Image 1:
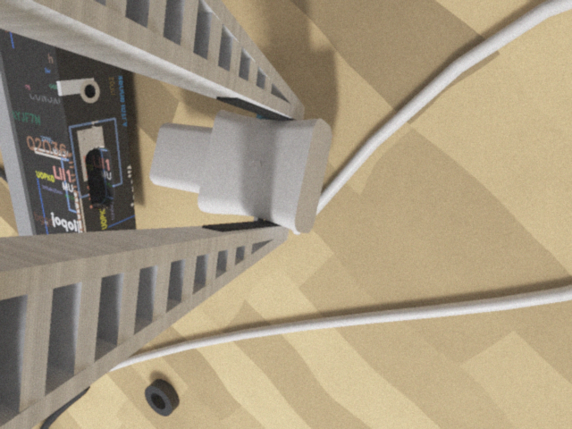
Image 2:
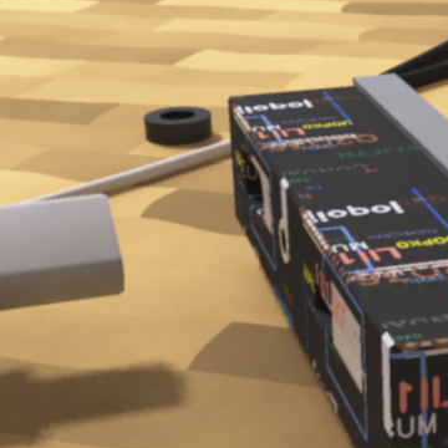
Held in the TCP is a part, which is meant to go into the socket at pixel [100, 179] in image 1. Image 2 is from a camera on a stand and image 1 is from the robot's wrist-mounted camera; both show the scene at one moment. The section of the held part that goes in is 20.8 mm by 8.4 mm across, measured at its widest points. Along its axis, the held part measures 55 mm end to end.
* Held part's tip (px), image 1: (162, 154)
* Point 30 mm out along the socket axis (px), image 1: (163, 196)
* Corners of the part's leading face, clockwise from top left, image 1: (160, 121), (176, 128), (164, 185), (148, 180)
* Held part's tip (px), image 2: (115, 242)
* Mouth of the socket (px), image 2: (252, 187)
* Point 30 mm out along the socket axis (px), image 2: (94, 203)
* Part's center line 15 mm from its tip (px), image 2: (29, 253)
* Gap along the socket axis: 27.6 mm
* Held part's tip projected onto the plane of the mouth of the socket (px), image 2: (266, 226)
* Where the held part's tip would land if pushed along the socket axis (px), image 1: (104, 141)
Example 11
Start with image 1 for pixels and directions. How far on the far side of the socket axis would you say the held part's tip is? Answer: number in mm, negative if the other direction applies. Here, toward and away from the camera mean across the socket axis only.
-2.5
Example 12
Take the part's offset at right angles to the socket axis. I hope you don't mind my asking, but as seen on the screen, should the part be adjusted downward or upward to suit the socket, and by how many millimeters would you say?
Downward, 13.6 mm
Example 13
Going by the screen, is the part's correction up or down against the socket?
The correction is down on the screen.
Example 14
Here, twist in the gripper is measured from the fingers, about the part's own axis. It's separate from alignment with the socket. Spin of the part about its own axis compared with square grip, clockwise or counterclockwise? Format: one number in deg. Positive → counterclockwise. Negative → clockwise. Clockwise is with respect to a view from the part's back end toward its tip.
-8
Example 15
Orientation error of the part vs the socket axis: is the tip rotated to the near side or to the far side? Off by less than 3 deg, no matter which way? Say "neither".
neither
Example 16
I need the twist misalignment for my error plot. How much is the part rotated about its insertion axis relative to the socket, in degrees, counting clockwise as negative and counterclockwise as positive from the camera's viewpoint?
-26°
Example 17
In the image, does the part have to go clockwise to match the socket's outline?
No.
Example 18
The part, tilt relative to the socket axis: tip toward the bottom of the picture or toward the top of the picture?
Down
